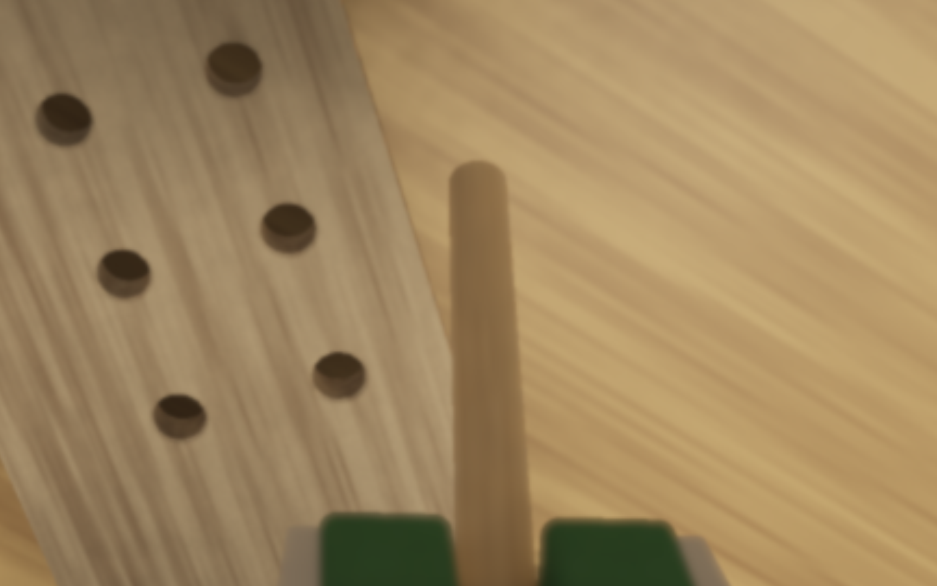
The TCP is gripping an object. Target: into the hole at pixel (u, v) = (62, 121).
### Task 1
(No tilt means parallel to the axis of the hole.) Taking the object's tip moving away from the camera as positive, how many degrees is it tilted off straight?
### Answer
-13°
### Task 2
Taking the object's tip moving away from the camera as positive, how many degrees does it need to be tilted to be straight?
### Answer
13°
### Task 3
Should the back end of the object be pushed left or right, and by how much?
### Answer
Right, 2°
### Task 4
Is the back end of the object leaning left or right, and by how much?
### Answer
Left, 2°
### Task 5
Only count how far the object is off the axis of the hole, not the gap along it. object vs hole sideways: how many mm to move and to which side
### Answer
41.0 mm, left
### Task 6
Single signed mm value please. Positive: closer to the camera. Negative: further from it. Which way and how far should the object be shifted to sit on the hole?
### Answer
-3.2
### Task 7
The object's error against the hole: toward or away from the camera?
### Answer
Toward
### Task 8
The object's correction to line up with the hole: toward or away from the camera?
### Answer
Away
